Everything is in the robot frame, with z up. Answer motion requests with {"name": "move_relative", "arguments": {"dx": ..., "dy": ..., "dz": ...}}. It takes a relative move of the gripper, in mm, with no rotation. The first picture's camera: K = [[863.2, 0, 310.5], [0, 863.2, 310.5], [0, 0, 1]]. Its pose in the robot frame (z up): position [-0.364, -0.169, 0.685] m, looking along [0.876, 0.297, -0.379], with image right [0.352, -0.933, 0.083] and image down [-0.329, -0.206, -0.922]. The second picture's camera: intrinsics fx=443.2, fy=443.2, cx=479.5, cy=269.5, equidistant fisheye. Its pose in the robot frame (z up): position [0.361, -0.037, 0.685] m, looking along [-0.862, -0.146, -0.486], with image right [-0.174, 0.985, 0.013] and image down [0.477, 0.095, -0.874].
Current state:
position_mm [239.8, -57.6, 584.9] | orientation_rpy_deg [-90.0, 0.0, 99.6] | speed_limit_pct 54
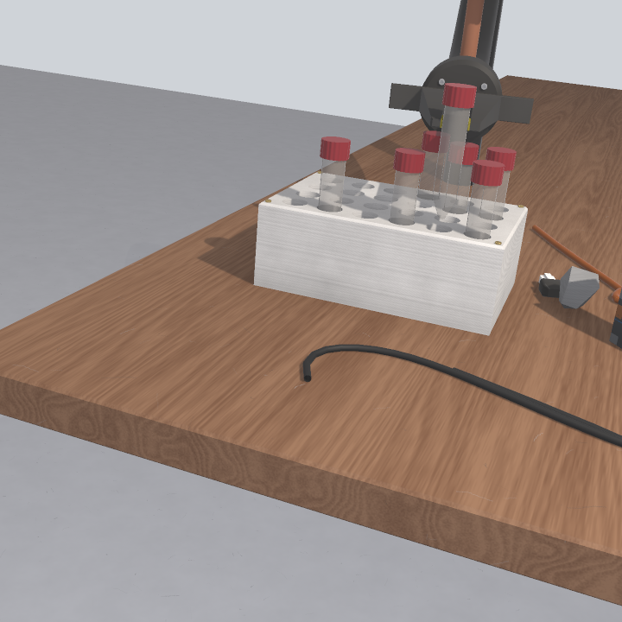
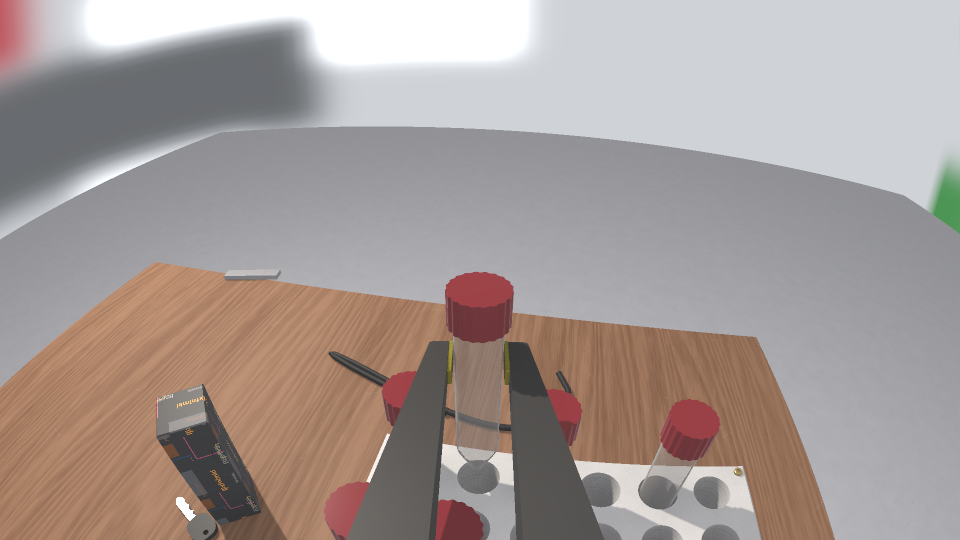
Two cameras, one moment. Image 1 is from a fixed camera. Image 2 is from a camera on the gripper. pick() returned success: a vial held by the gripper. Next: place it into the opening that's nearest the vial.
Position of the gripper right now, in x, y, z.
[239.8, -57.6, 584.9]
